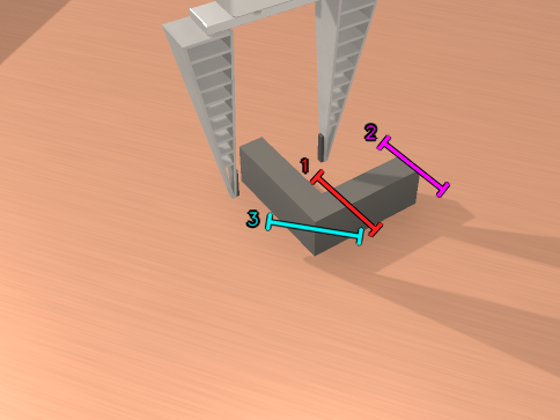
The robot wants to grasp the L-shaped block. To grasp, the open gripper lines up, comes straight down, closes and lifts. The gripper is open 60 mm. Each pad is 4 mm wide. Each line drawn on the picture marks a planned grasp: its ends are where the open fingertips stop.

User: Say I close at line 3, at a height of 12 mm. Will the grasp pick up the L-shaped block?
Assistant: No.
